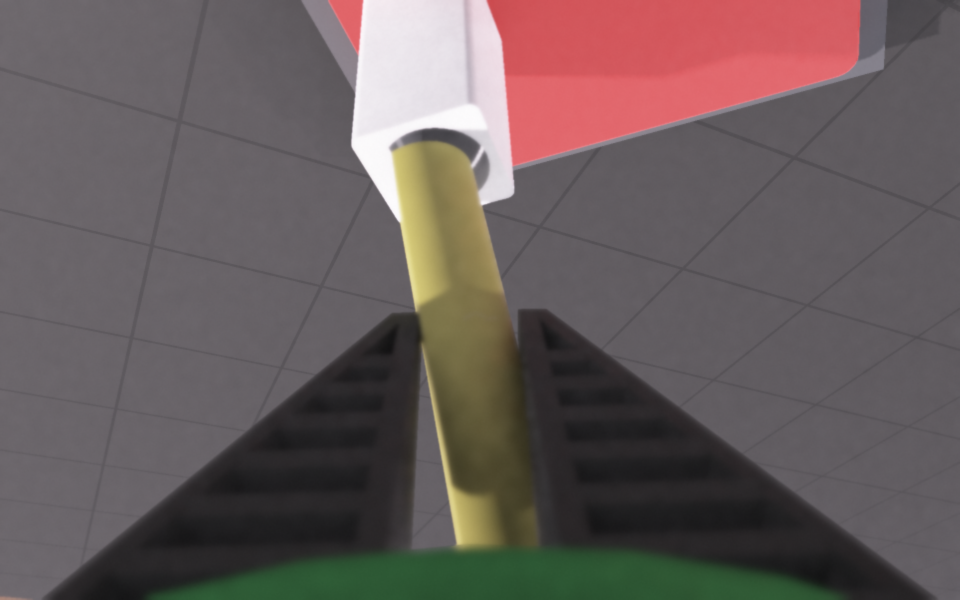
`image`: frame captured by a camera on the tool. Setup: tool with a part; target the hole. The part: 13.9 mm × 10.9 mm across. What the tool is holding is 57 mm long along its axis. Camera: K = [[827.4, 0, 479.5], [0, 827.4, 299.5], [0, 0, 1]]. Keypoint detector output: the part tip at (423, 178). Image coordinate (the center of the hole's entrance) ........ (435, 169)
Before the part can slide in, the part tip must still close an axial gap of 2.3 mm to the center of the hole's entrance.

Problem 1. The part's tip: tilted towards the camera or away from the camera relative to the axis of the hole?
towards
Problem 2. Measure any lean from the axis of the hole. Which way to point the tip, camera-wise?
Away from the camera.
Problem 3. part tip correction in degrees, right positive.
8.9
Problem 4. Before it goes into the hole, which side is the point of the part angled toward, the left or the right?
It's angled toward the left.
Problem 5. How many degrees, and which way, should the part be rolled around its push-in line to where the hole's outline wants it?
18.4° counterclockwise.
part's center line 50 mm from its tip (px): (494, 525)
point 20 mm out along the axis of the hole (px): (436, 280)
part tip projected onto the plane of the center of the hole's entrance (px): (423, 166)
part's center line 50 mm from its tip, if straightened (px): (420, 525)
